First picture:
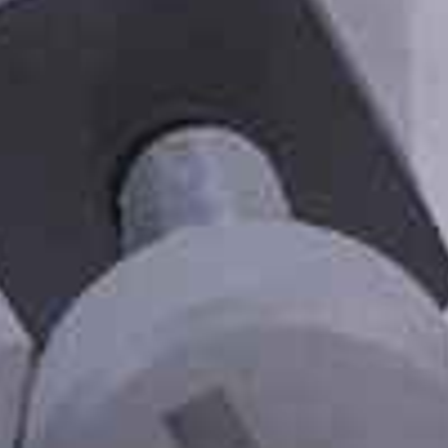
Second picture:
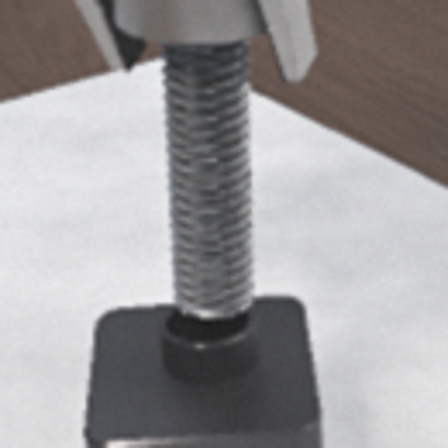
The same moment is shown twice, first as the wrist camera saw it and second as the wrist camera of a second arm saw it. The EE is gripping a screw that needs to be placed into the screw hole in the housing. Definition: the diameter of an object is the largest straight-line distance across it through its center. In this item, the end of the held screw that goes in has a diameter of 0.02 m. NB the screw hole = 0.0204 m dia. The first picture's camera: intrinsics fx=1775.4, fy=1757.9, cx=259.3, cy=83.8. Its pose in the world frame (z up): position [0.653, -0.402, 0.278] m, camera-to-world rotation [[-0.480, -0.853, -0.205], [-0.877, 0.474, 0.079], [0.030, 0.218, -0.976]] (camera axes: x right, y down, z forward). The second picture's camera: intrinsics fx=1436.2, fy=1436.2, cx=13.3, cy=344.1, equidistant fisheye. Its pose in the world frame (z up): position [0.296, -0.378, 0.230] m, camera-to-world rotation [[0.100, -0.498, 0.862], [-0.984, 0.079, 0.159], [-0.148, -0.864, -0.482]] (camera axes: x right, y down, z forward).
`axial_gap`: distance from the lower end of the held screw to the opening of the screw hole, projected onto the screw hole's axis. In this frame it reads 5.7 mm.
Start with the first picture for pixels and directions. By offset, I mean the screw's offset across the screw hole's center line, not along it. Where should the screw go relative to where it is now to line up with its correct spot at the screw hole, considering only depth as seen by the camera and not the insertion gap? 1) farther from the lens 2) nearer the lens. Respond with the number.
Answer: 1

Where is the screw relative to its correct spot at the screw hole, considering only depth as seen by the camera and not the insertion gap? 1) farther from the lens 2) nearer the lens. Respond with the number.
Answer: 2

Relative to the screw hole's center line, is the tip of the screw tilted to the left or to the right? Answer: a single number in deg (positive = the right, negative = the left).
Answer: -4
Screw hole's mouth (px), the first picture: [188, 197]
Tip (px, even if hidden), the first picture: [201, 200]
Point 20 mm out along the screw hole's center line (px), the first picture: [186, 246]
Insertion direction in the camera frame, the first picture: [-0.03, -0.22, 0.98]
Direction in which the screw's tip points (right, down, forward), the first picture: [-0.09, -0.21, 0.97]
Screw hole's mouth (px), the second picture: [207, 320]
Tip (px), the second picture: [213, 298]
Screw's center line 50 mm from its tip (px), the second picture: [206, 103]
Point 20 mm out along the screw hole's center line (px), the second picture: [199, 246]
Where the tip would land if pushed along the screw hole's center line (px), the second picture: [215, 319]
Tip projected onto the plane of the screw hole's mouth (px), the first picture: [201, 188]

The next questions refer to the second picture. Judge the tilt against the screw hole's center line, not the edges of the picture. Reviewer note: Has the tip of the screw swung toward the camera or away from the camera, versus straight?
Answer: The tip has swung 2° away from the camera.

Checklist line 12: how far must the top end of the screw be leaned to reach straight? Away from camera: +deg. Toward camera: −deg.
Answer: 2°
